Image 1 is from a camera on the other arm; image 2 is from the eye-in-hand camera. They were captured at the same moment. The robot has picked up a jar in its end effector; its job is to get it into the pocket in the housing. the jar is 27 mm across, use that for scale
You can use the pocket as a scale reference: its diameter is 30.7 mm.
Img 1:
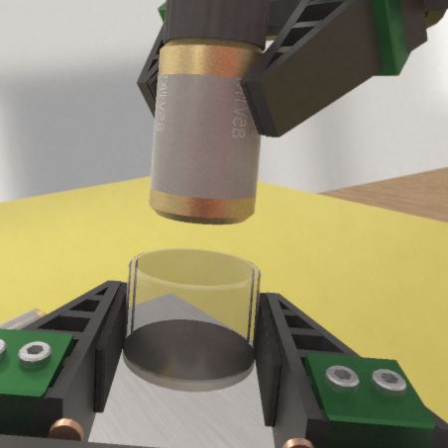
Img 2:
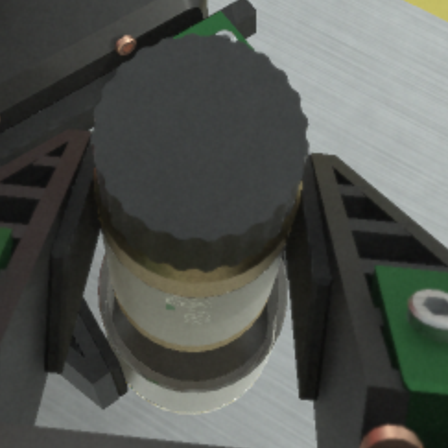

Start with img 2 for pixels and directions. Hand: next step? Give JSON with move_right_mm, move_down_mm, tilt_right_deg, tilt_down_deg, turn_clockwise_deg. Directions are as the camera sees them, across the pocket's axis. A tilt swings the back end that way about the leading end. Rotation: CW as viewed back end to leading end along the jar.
{"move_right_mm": 0.6, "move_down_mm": -0.3, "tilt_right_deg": 0, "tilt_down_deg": 0, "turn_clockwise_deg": 0}
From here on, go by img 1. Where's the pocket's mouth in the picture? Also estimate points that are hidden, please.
[195, 265]
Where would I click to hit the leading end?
[201, 214]
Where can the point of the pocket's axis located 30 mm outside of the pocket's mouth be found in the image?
[203, 149]
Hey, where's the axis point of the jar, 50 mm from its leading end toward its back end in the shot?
[216, 18]
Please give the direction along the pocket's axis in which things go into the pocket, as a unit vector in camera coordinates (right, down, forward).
[-0.07, 1.00, 0.04]
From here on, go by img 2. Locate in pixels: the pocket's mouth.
[193, 284]
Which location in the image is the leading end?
[191, 265]
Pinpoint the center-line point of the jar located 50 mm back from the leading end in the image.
[199, 145]
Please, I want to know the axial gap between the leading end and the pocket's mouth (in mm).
13.3 mm
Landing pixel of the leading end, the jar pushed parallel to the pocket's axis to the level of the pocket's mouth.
[189, 286]
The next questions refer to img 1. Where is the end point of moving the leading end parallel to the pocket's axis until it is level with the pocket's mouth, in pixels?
[197, 265]
